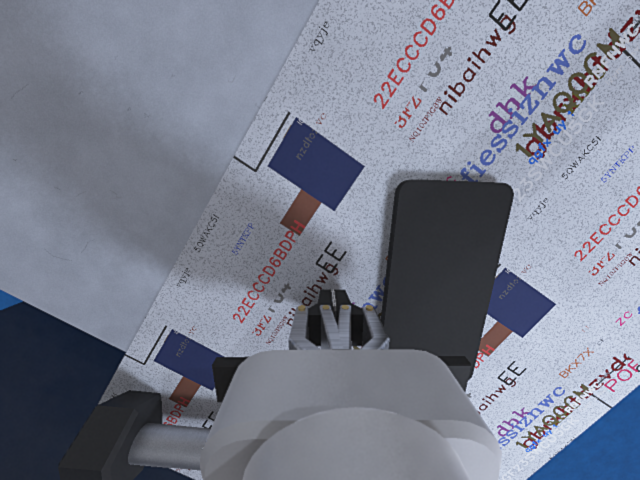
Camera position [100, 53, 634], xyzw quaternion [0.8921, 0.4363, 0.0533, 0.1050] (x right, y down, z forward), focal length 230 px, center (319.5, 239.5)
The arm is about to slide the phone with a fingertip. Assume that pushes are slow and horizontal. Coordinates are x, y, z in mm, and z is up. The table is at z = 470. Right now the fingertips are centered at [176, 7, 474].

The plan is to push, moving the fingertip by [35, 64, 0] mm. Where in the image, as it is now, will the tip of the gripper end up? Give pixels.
[428, 289]

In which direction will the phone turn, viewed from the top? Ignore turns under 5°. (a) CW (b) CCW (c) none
c
